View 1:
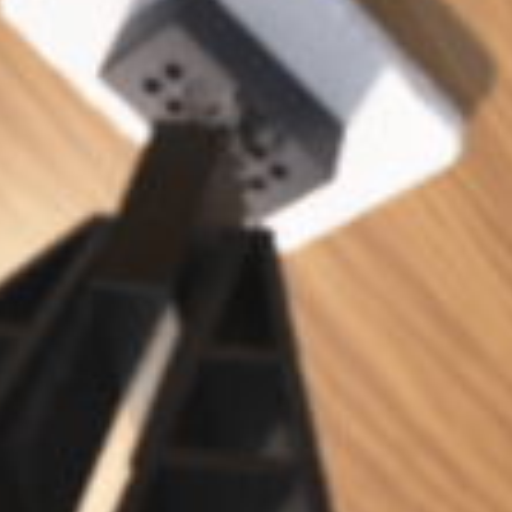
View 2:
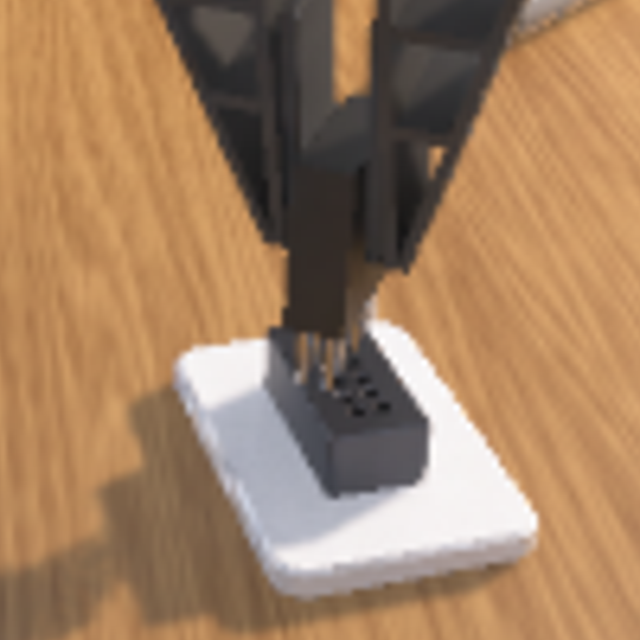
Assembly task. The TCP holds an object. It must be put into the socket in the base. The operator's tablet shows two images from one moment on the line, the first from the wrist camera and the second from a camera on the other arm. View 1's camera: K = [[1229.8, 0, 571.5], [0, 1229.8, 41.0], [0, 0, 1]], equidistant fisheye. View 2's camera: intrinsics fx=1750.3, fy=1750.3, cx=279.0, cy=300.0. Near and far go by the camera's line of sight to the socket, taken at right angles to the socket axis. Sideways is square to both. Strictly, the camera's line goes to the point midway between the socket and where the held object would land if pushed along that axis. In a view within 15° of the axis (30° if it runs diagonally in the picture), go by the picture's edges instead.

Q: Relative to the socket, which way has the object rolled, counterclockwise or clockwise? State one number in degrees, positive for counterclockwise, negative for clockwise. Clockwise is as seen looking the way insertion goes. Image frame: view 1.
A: -38.3

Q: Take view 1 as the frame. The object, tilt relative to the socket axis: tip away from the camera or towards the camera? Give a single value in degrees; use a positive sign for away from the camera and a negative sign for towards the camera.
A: -0.4
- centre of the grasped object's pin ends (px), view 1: (223, 148)
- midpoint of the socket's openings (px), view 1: (215, 129)
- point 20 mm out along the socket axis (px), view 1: (175, 254)
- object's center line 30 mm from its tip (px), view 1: (155, 353)
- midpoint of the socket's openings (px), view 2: (345, 372)
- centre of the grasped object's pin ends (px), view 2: (335, 349)
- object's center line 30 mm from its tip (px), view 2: (352, 144)
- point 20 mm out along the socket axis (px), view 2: (354, 240)
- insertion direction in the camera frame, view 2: [-0.04, 0.86, 0.52]
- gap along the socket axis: 3.3 mm
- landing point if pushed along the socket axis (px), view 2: (334, 370)
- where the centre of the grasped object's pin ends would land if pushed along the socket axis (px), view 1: (229, 129)
